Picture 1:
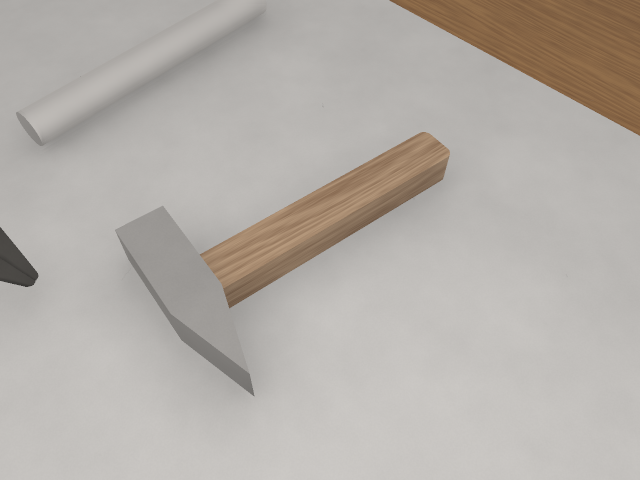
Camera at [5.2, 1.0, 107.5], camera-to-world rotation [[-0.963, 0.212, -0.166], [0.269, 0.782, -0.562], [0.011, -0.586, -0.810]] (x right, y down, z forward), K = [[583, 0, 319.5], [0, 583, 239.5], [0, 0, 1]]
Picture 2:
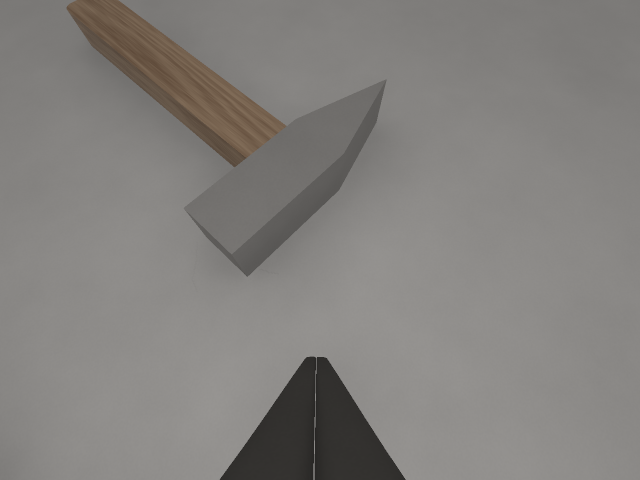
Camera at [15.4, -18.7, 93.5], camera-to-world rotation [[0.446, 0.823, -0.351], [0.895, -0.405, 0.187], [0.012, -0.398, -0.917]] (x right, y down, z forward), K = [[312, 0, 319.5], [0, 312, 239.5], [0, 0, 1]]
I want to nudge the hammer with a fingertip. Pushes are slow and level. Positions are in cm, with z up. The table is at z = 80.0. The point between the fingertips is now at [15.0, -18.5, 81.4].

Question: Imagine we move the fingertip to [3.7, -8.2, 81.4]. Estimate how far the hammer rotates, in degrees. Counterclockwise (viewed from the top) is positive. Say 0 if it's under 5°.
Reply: 0

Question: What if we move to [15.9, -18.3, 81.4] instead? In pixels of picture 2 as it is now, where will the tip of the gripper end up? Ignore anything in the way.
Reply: [332, 383]

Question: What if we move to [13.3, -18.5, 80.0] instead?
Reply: [298, 323]

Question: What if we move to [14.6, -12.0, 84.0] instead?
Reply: [488, 252]

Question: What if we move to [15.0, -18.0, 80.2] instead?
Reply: [327, 356]

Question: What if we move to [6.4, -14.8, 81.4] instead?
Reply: [305, 151]

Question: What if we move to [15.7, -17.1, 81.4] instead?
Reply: [358, 363]
